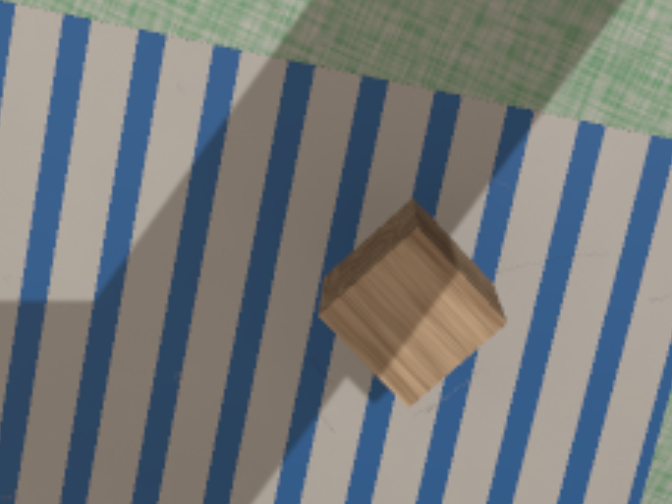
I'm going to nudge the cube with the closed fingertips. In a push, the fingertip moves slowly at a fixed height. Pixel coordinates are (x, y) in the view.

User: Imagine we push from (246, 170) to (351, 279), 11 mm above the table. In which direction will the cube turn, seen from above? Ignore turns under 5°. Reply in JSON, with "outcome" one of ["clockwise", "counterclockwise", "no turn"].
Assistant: {"outcome": "counterclockwise"}
